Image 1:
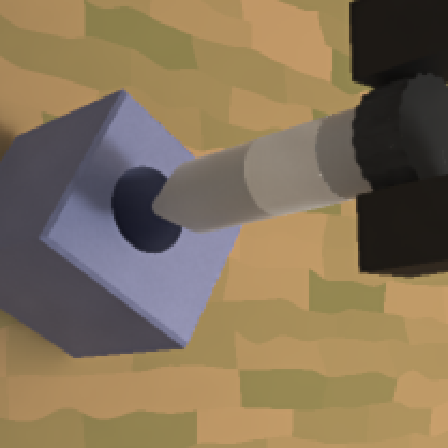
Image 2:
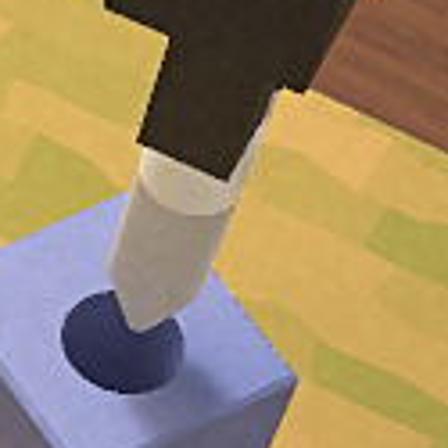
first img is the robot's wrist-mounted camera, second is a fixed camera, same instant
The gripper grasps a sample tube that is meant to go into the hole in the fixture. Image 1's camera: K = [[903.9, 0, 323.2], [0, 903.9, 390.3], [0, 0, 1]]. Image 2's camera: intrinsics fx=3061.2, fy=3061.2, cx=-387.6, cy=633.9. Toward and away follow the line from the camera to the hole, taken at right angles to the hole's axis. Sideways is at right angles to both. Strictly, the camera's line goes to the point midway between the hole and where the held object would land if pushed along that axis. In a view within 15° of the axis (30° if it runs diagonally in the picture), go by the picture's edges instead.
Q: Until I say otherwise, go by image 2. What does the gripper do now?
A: It's lined up and straight, so slide it straight in.

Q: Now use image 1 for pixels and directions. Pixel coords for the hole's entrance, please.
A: [148, 210]

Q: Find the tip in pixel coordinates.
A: [159, 207]

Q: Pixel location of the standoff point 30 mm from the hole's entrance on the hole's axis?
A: [261, 179]

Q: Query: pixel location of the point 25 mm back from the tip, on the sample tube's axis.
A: [255, 181]

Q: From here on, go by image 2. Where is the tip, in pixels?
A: [139, 321]

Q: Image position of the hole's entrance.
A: [123, 342]

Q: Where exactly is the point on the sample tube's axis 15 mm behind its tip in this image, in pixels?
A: [165, 248]

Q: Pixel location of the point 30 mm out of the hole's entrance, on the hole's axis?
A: [175, 192]

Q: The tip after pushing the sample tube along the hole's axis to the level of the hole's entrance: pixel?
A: [131, 343]

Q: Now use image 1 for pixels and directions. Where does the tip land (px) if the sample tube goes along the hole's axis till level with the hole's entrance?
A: [144, 211]

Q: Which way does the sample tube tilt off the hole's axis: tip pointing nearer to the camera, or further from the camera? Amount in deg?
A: 0 deg
